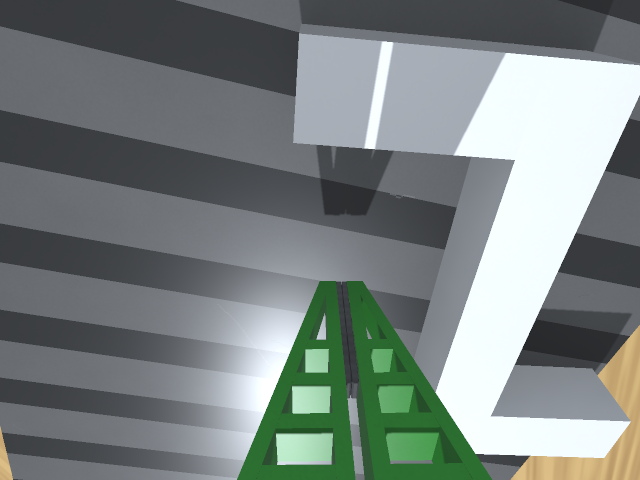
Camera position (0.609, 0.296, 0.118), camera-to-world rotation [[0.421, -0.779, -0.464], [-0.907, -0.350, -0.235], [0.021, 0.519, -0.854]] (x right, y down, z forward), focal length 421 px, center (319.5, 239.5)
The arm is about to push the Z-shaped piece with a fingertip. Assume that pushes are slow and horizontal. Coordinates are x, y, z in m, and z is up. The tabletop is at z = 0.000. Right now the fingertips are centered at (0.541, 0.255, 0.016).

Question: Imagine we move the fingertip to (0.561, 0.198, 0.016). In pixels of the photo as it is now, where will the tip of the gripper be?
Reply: (532, 300)

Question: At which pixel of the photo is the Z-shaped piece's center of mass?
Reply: (485, 288)

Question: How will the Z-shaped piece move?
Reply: It slides along with almost no turn.

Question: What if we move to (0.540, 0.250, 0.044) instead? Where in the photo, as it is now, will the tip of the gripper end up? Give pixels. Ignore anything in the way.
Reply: (363, 367)

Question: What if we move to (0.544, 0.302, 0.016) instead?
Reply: (193, 223)

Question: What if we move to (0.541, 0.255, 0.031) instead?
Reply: (344, 323)

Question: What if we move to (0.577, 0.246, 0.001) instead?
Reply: (418, 178)

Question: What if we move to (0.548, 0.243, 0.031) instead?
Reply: (394, 316)

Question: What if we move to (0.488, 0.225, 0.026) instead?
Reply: (353, 439)
